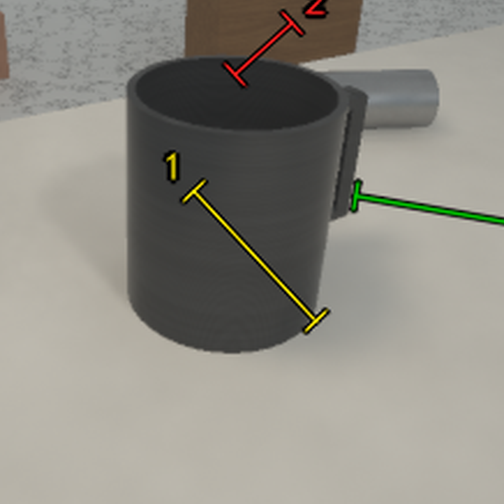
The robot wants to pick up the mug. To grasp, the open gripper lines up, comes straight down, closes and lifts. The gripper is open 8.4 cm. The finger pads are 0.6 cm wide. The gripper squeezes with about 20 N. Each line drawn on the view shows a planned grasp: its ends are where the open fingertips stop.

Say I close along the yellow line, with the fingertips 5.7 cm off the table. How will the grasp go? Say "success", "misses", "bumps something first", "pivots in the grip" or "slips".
success
